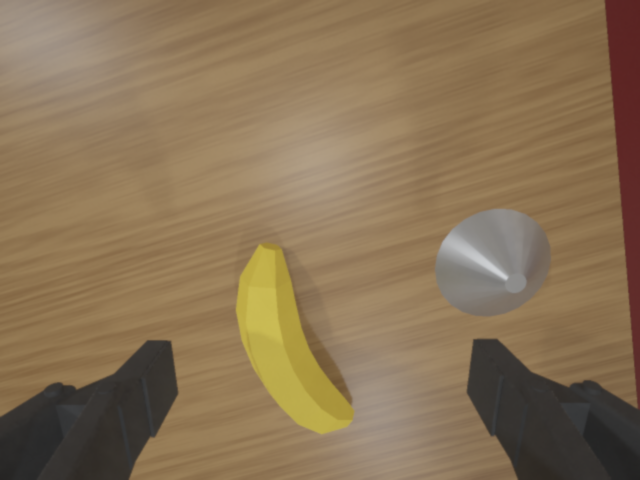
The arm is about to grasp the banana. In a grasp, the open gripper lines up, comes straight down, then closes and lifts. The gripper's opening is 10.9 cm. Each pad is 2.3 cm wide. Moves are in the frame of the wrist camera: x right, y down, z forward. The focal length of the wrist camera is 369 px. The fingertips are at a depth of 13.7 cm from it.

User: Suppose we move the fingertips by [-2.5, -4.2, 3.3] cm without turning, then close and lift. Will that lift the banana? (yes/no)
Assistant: no

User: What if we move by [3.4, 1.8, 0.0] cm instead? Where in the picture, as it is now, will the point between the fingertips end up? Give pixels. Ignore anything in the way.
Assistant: [412, 414]

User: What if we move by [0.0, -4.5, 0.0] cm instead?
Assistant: [322, 246]

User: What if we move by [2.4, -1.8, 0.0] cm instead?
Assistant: [386, 317]
